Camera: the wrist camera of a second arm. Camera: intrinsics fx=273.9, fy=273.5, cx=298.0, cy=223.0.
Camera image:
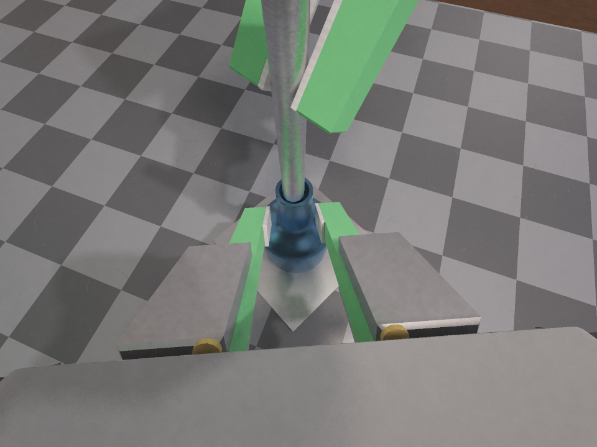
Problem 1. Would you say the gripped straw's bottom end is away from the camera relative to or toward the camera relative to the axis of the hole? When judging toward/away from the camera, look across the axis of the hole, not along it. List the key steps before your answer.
Lower end at (293, 192), hole at (294, 190)
Gap along the axis ≈ 1.4 mm
Pushed straight in, it lands at (293, 193)
Its miss has a component of 3.5 px toward the camera
Scale that way ≈ 1.75 px/mm
Offset = 3.5 / 1.75 = 2.0 mm
So: toward

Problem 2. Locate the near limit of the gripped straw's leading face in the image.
(293, 201)

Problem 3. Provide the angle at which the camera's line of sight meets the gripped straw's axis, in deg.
29

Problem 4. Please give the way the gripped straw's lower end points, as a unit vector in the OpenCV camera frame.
[0.00, 0.39, 0.92]
